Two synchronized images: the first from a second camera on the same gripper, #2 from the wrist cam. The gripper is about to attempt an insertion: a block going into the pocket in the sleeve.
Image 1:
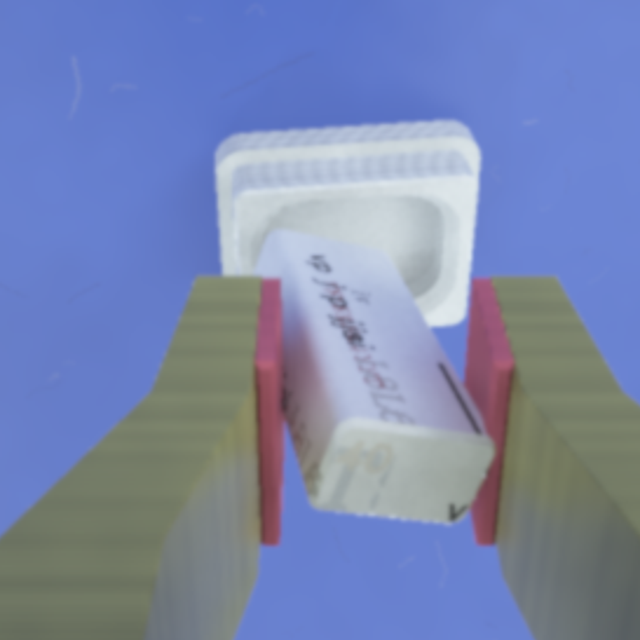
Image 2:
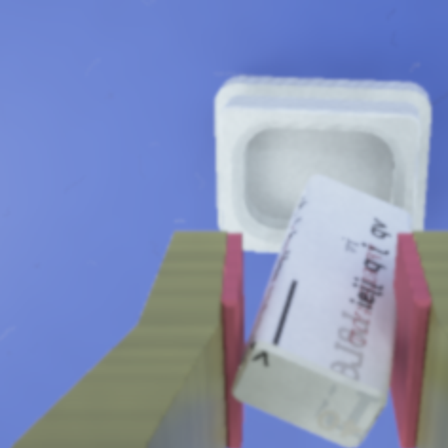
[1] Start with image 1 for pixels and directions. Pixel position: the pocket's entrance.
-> (356, 263)
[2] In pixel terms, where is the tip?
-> (318, 273)
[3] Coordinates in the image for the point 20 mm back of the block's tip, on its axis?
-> (357, 364)
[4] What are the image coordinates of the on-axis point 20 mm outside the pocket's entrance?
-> (382, 369)
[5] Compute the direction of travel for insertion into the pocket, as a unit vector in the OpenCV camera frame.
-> [-0.13, -0.51, 0.85]
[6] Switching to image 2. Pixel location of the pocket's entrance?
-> (317, 186)
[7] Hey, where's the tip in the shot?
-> (351, 216)
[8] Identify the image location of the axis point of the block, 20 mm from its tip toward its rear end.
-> (330, 298)
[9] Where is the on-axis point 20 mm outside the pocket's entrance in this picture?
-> (306, 245)
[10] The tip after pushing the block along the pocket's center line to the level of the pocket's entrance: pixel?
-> (352, 203)
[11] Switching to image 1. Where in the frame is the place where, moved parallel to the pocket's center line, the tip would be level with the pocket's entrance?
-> (313, 251)
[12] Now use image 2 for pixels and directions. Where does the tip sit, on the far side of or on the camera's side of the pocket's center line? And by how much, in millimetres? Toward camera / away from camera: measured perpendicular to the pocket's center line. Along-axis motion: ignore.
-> 2.2 mm to the far side
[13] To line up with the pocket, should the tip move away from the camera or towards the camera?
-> towards
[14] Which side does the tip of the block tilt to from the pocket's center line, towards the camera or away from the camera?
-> towards
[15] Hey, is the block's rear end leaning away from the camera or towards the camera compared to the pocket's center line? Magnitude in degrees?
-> 9° away
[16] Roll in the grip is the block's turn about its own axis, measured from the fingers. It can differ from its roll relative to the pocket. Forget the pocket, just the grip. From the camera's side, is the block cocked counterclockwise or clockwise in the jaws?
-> clockwise
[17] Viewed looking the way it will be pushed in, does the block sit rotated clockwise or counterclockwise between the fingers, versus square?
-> clockwise
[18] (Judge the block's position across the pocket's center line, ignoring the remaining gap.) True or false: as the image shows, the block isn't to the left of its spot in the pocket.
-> True
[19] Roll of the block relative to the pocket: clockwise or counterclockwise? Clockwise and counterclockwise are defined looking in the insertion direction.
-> clockwise
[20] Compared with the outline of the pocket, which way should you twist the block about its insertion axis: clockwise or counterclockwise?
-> Twist it counterclockwise.
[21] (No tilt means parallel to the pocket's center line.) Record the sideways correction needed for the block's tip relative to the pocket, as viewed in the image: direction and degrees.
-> Left, 5°
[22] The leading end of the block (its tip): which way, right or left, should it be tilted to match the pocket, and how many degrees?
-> Left, 5°
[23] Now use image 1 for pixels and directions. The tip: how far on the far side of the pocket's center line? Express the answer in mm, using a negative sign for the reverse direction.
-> -3.7
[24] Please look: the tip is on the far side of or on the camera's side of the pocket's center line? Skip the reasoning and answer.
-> camera's side
